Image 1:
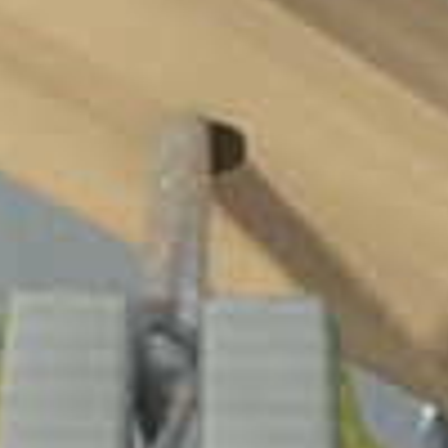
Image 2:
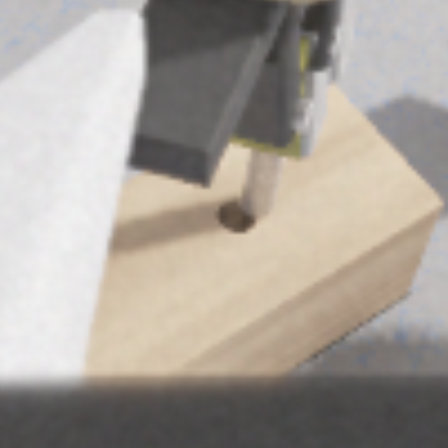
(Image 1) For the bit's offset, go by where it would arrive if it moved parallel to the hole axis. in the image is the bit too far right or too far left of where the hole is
too far left
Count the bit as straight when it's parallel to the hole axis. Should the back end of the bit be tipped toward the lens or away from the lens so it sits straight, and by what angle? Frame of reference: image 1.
Toward the lens, 2.1°
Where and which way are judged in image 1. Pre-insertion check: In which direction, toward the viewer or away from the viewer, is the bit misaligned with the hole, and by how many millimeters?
Toward the viewer, 2 mm
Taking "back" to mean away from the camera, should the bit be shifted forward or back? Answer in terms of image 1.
back
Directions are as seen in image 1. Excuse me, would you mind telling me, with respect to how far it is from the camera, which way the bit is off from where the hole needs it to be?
Too near the camera
